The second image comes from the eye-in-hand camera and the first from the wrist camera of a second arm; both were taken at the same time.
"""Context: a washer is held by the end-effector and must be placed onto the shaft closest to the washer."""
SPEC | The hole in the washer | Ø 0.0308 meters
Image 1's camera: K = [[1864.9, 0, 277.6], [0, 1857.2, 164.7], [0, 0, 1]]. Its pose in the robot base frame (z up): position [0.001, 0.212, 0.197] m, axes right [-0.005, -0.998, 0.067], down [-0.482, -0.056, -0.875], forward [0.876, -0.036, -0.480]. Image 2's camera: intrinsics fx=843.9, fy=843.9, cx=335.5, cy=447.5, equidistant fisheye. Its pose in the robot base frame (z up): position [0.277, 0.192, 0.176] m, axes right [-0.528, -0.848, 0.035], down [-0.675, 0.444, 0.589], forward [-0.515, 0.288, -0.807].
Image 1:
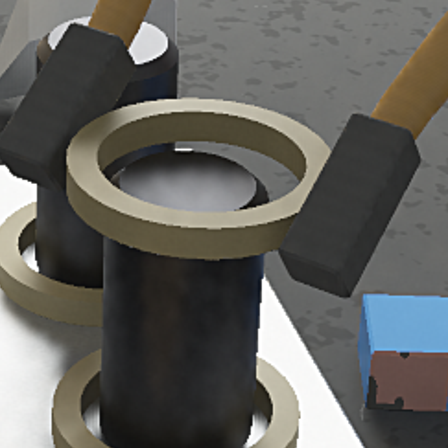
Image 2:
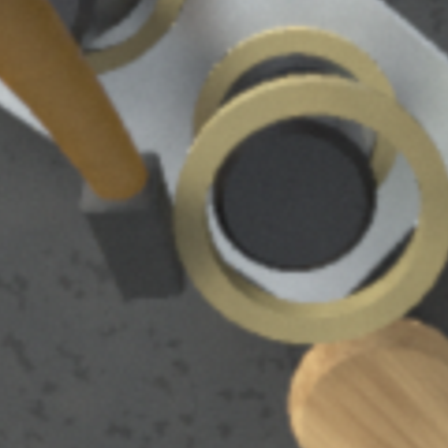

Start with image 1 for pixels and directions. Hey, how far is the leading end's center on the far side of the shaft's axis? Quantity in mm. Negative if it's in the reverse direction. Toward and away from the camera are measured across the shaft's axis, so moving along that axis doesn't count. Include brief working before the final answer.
Image 1: leading end at (200, 190), shaft at (187, 183)
Image 2: leading end at (313, 207), shaft at (294, 202)
Let g be the gap along the axis, d the offset away from image 1's camera, and s the offset to the right in image 1
s ≈ 1.9 mm
In image 1 it looks -1.0 mm out along the axis: 0.87 g + 0.49 d = -1.0
In image 2 it looks 0.7 mm out along the axis: 0.33 g - 0.77 d - 0.54 s = 0.7
Solving: g = 0.1 mm, d = -2.2 mm
=> -2.2
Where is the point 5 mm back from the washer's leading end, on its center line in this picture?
(201, 160)
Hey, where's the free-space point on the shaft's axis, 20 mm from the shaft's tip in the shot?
(193, 62)
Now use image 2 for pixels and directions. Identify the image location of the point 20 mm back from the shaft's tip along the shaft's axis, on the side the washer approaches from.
(292, 256)
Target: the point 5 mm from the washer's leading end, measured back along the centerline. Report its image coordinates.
(314, 220)
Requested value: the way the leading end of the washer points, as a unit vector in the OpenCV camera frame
[-0.03, -0.59, 0.81]
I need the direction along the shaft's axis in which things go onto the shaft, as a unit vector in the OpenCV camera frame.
[-0.03, -0.59, 0.81]
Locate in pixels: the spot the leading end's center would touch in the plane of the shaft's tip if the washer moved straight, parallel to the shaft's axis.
(313, 207)
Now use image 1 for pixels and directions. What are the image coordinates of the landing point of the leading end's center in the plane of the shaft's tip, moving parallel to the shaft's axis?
(200, 191)
